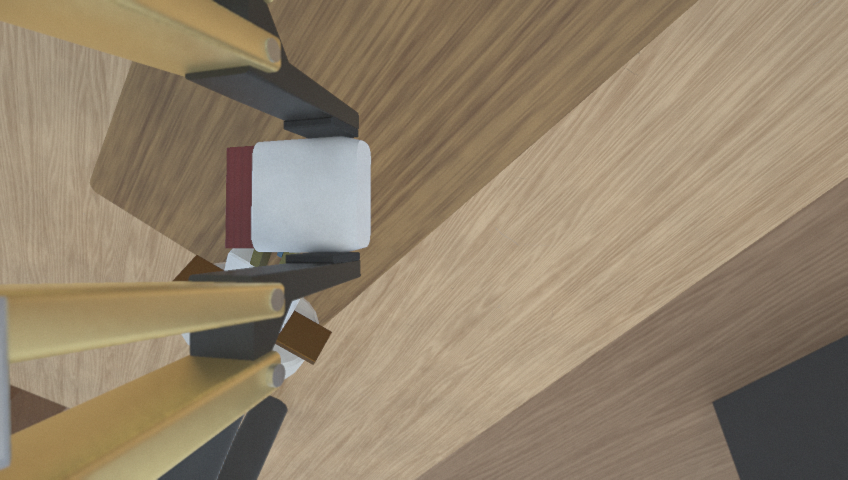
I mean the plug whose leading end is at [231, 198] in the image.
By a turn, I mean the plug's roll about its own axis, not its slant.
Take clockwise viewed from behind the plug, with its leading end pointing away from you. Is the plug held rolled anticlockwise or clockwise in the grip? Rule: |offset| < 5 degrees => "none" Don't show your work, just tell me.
none

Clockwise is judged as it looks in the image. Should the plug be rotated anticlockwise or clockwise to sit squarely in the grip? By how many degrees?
Anticlockwise, 2 degrees
